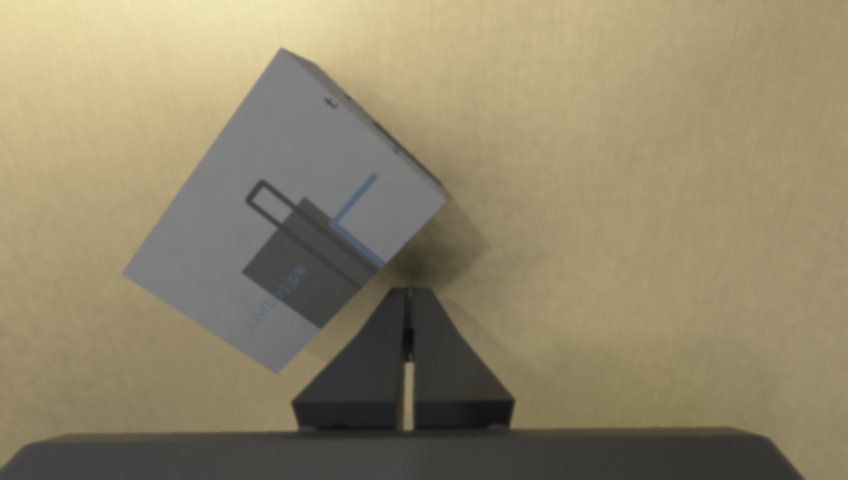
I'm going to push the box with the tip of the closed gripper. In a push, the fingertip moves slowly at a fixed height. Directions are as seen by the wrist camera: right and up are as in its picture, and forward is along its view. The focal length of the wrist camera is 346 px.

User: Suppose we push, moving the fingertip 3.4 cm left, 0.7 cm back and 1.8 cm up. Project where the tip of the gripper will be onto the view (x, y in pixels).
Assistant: [309, 254]

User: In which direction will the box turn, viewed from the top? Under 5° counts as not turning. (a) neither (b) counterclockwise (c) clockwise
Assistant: c

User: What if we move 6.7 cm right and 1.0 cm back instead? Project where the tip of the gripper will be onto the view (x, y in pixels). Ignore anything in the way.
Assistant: [613, 309]

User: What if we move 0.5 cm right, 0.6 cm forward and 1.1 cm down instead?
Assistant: [424, 330]
